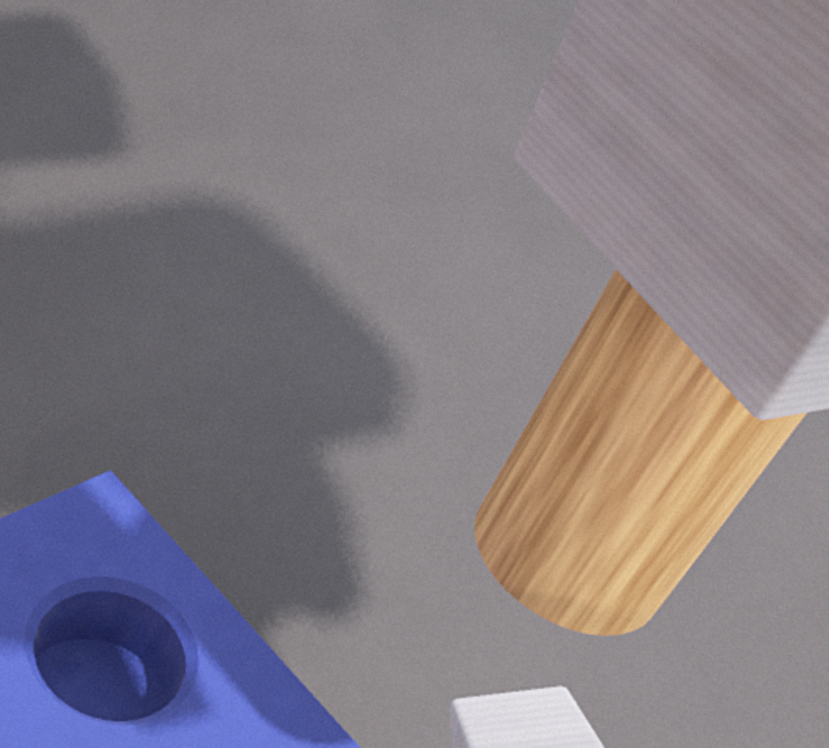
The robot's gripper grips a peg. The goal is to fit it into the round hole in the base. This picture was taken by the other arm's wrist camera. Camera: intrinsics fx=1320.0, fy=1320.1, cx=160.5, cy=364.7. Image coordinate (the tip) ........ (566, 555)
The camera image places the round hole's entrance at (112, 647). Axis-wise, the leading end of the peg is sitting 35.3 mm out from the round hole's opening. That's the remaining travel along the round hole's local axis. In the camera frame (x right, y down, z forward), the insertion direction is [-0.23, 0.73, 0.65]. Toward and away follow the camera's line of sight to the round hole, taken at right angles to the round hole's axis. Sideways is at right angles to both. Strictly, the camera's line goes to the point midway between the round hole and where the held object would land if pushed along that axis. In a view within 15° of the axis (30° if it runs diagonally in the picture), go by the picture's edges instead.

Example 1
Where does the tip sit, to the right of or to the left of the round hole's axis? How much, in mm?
31.8 mm right

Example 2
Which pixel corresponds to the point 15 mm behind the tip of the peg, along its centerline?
(654, 422)

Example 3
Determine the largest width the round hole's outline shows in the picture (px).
156

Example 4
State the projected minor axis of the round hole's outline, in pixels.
126

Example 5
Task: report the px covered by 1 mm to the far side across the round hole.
8.2

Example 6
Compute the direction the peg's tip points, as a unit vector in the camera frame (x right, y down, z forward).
[-0.23, 0.73, 0.64]
